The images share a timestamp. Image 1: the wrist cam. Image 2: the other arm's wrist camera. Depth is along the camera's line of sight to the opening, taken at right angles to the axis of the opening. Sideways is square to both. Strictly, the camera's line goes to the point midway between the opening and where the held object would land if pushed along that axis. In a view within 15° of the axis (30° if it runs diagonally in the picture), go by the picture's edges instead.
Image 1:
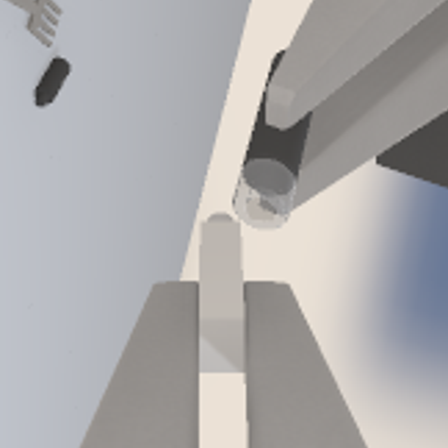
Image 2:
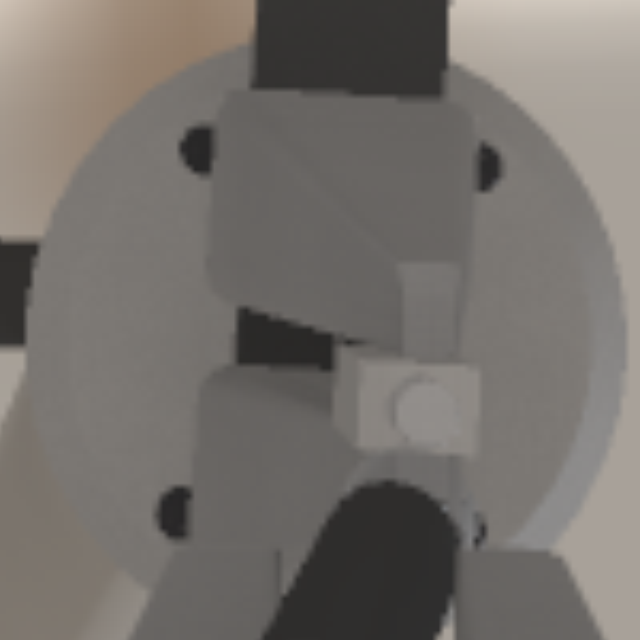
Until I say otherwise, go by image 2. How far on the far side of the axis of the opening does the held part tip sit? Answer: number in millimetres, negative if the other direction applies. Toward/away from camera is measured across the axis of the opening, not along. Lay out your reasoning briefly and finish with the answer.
Image 2: tip at (427, 414), opening at (410, 512)
Image 1: tip at (220, 224), opening at (260, 210)
Let g be the gap along the axis, d the offset away from image 2's camera, and s the offset to the right in image 2
s ≈ -1.6 mm
In image 2 it looks 5.6 mm out along the axis: 0.35 g - 0.94 d - 0.01 s = 5.6
In image 1 it looks 3.3 mm out along the axis: 0.73 g - 0.38 d + 0.57 s = 3.3
Solving: g = 3.3 mm, d = -4.7 mm
So: -4.7

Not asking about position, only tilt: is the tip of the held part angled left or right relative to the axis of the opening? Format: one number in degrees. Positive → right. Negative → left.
8

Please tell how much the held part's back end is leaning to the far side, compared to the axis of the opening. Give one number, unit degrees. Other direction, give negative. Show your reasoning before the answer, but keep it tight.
Tip at (427, 414)
20 mm back along its center line: (395, 391)
If it were straight, that would be at (470, 328)
The difference has a component of 85.3 px to the far side
At about 14.39 px/mm, that's 85.3 / 14.39 = 5.9 mm
Its back end leans asin(5.9 / 20) = 17° that way, so its tip points to the near side
So: 17
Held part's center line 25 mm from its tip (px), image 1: (221, 343)
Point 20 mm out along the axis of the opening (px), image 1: (230, 326)
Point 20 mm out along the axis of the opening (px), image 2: (455, 414)
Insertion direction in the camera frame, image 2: [-0.21, 0.02, -0.98]
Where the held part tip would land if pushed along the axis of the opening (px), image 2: (419, 430)
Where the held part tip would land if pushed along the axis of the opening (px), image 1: (225, 207)

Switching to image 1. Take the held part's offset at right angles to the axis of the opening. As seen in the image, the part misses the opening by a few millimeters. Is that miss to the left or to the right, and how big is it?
To the left, 4.8 mm

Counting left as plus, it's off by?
4.8 mm
